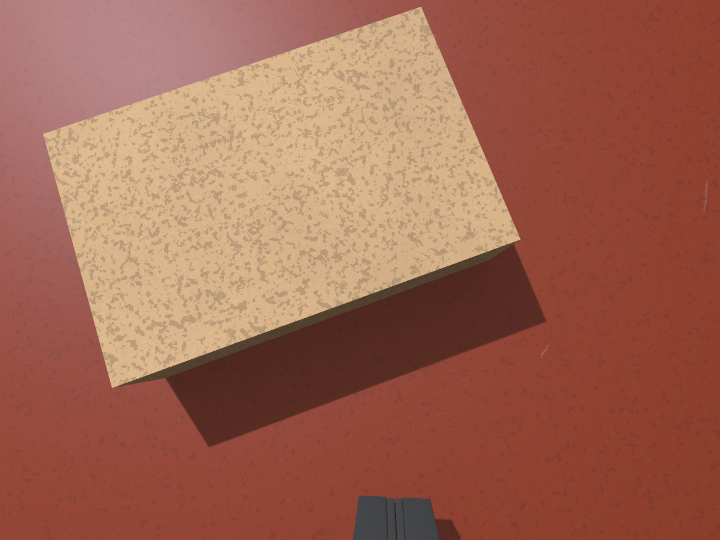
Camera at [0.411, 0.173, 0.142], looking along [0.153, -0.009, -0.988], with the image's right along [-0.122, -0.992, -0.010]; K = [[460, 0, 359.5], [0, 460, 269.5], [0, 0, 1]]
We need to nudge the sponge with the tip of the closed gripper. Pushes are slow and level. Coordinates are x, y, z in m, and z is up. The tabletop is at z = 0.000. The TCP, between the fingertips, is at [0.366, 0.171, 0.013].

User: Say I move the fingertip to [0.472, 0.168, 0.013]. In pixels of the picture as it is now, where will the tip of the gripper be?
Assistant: [357, 132]

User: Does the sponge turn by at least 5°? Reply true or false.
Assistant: true

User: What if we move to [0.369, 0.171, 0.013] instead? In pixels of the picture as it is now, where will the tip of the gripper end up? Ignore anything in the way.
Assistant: [392, 499]
